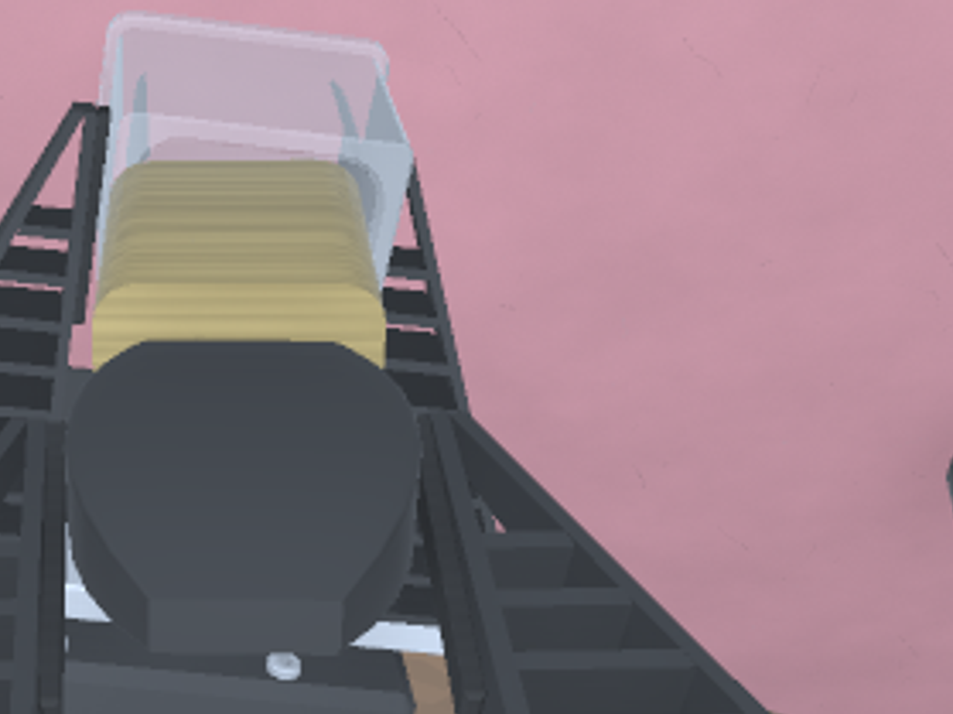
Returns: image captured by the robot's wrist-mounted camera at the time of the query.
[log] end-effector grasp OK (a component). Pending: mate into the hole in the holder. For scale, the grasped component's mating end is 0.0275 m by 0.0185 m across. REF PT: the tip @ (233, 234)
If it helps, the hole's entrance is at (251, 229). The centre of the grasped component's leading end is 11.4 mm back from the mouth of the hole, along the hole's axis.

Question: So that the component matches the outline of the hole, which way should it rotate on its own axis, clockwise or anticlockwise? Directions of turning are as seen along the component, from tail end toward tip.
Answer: clockwise
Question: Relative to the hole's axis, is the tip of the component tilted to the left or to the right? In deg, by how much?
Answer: 3° right
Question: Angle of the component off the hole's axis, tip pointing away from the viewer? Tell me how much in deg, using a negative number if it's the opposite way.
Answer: 2
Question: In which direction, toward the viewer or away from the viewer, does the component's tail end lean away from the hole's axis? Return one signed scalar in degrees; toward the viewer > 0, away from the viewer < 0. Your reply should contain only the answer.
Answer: 2
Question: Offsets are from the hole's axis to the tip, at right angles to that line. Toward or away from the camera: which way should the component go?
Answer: Away from the camera
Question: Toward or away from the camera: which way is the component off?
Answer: Toward the camera
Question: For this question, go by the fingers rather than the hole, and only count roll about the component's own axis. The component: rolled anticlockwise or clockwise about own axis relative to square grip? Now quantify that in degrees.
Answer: 0°
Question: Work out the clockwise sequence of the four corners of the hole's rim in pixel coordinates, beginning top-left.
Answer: (144, 139), (386, 167), (352, 314), (122, 288)
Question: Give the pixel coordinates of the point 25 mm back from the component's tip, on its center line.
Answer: (236, 337)
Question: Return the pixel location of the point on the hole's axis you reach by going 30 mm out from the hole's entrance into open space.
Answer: (272, 355)
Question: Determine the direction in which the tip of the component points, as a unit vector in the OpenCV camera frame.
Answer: [0.06, -0.51, 0.86]
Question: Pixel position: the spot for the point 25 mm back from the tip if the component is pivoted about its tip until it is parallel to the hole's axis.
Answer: (249, 344)
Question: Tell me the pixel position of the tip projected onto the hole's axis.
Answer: (258, 273)
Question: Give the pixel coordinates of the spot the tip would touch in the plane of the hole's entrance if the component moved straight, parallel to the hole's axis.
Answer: (227, 192)
